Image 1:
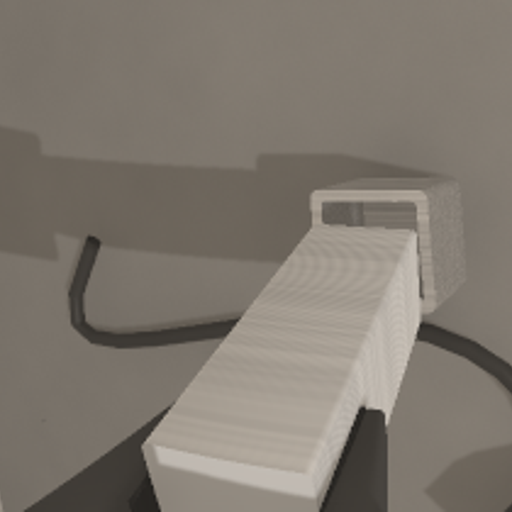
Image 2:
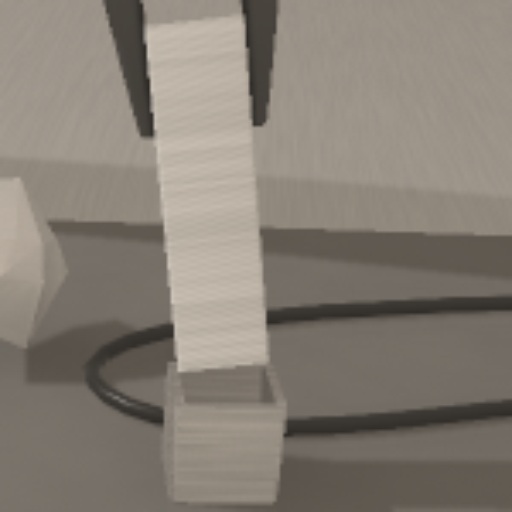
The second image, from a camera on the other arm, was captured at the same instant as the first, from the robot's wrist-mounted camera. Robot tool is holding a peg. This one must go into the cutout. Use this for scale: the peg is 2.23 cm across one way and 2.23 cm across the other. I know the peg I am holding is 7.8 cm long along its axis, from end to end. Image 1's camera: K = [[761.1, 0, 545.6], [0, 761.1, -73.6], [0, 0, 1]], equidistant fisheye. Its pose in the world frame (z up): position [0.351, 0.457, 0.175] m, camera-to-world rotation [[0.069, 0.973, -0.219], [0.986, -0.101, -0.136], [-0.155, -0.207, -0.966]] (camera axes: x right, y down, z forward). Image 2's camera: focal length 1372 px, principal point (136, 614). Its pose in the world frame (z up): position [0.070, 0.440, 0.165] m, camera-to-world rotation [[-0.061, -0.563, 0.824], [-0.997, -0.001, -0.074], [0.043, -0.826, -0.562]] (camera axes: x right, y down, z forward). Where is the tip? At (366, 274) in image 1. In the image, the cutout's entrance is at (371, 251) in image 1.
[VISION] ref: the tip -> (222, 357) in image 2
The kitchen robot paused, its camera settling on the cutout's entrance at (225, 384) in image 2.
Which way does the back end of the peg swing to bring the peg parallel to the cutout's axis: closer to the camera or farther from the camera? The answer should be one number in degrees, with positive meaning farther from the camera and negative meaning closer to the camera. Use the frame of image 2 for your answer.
-12
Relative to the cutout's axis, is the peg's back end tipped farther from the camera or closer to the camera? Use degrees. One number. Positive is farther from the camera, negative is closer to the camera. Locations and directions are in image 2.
12
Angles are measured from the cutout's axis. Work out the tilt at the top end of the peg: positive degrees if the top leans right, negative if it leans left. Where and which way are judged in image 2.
-10°
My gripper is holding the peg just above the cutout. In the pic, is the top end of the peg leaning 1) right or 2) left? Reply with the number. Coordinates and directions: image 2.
2
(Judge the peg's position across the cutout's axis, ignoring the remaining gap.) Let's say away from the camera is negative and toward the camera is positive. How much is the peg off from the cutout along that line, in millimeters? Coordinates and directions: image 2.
-4 mm
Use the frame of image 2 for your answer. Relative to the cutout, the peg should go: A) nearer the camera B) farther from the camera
A
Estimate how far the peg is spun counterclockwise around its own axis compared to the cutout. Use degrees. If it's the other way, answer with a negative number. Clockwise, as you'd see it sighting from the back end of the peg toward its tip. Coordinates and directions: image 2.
-5
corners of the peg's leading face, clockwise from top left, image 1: (312, 223), (416, 230), (421, 322), (321, 315)
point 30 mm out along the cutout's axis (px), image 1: (310, 282)
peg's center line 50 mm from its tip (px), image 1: (298, 407)
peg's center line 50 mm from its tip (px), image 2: (204, 148)
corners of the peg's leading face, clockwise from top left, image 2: (178, 353), (264, 344), (269, 362), (177, 371)
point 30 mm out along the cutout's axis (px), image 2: (235, 268)
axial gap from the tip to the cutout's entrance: 5 mm
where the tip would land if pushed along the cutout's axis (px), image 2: (220, 377)
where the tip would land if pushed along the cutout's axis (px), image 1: (376, 269)
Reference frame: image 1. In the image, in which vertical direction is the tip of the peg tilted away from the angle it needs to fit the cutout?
Up
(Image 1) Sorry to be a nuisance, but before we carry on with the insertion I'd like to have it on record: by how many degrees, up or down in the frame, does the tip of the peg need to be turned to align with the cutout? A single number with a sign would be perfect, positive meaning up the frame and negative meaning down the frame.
-12°
